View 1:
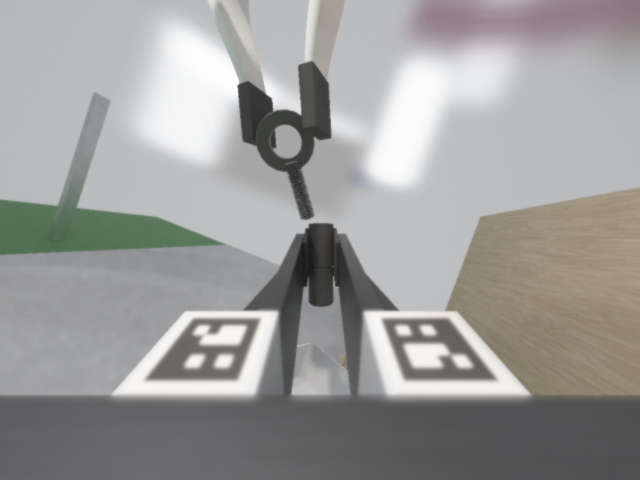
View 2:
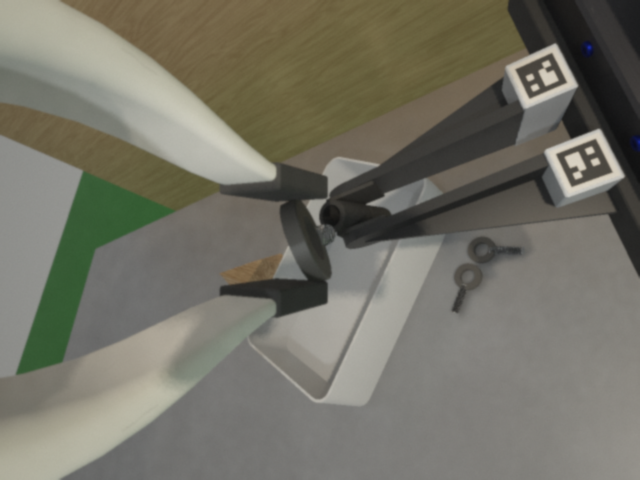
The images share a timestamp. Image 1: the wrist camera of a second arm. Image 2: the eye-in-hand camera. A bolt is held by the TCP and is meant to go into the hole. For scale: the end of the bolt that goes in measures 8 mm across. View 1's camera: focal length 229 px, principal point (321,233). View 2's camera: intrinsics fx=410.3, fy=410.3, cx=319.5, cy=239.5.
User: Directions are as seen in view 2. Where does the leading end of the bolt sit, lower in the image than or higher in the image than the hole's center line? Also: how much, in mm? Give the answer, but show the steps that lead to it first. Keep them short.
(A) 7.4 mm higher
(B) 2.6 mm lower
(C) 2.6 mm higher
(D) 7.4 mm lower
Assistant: Tip at (325,234), hole at (331,215)
Gap along the axis ≈ 3.5 mm
Pushed straight in, it lands at (331,234)
Its miss has a component of 18.8 px toward the bottom of the picture
Scale that way ≈ 2.55 px/mm
Offset = 18.8 / 2.55 = 7.4 mm
So: D

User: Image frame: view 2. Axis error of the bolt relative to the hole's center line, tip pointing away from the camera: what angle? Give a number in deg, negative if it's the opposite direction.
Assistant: 28

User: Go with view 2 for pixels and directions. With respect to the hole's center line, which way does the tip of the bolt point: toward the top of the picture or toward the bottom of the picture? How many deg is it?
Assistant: 2° up
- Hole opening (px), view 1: (321,223)
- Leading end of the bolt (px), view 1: (307,217)
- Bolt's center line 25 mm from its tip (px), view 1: (293,169)
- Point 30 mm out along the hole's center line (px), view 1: (321,164)
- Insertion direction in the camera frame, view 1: [0.00, 1.00, -0.01]
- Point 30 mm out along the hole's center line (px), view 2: (278,210)
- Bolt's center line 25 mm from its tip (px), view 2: (314,238)
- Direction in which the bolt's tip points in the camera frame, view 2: [0.16, -0.06, 0.98]
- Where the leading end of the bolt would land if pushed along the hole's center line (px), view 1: (307,223)
